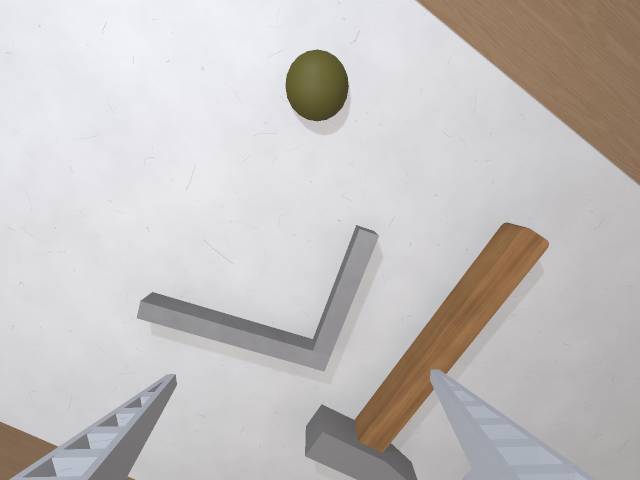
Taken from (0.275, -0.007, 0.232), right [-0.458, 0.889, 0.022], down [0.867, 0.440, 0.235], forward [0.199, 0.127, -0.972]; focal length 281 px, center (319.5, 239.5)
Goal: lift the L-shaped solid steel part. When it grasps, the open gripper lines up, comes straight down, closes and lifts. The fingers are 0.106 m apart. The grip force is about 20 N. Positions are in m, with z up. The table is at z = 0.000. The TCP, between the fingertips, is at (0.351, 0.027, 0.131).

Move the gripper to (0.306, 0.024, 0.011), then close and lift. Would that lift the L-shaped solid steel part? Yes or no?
No
